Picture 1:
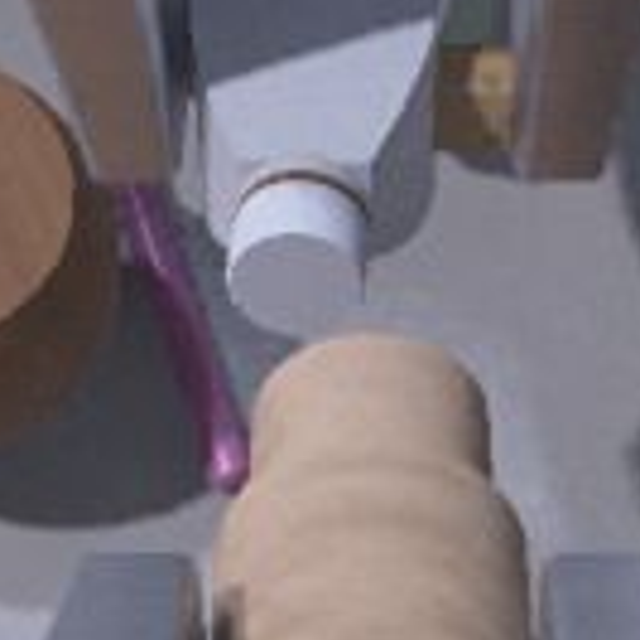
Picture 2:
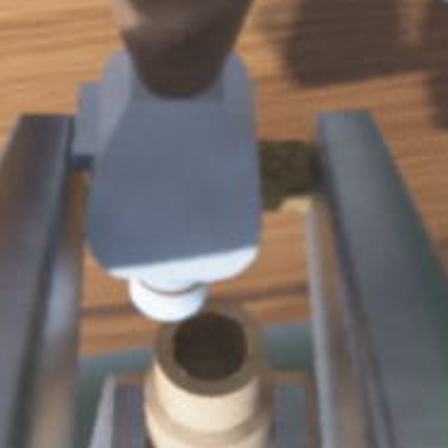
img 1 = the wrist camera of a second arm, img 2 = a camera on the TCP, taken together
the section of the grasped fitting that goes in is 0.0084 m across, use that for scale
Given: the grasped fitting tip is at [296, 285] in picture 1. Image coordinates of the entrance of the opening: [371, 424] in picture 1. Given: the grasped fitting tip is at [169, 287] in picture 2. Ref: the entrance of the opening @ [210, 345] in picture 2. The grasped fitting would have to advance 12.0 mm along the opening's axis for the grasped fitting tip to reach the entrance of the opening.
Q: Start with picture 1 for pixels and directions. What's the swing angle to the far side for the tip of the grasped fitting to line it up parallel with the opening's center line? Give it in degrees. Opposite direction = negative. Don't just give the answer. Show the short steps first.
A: Tip at [296, 285]
20 mm back along its center line: [317, 92]
If it were straight, that would be at [303, 90]
The difference has a component of 0.7 px to the far side
At about 12.54 px/mm, that's 0.7 / 12.54 = 0.1 mm
Its tail end leans asin(0.1 / 20) = 0° that way
Final answer: 0

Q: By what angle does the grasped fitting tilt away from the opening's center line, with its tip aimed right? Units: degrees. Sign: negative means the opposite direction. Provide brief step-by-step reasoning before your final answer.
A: Tip at [296, 285]
20 mm back along its center line: [317, 92]
If it were straight, that would be at [303, 90]
The difference has a component of 13.5 px right
At about 14.96 px/mm, that's 13.5 / 14.96 = 0.9 mm
Its tail end leans asin(0.9 / 20) = 3° that way, so its tip points left
Final answer: -3
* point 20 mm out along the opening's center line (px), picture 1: [371, 200]
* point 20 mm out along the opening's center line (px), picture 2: [210, 245]
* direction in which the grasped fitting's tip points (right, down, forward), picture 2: [-0.04, 0.72, 0.69]
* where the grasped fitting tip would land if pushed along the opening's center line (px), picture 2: [171, 344]
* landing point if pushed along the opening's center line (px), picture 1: [290, 426]
